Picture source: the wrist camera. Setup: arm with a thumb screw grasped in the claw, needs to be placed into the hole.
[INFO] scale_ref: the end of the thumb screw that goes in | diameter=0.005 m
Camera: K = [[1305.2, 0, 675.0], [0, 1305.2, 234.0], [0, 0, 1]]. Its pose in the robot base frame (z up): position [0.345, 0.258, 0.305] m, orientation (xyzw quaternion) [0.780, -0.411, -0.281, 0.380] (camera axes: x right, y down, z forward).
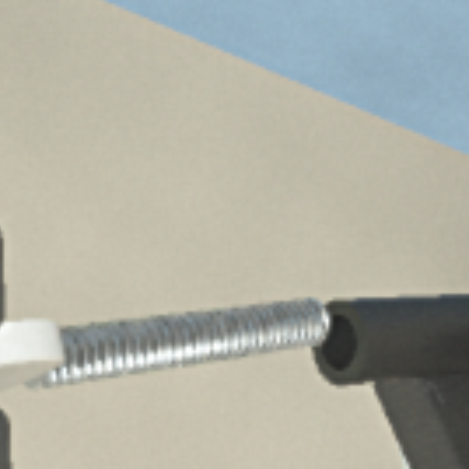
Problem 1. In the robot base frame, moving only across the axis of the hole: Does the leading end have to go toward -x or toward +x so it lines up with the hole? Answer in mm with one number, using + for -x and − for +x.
1

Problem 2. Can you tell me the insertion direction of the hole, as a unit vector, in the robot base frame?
[-0.29, -0.81, -0.51]

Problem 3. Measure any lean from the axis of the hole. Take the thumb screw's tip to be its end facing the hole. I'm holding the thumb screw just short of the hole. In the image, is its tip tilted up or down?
Up

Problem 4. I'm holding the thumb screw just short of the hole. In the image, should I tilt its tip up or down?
Down

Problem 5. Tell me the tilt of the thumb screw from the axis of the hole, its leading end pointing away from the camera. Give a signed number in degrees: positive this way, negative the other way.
4

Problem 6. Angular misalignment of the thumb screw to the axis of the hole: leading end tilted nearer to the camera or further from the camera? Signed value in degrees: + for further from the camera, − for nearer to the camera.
4

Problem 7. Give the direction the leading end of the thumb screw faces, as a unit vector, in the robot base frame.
[-0.32, -0.75, -0.57]
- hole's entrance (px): (338, 342)
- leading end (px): (313, 321)
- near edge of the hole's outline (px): (356, 341)
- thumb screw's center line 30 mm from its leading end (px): (22, 361)
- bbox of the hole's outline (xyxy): [321, 314, 356, 370]
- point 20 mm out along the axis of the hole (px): (157, 356)
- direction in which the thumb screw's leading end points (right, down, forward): [0.55, -0.05, 0.83]
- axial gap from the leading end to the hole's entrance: 3 mm
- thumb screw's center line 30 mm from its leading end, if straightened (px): (8, 339)
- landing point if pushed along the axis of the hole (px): (341, 320)
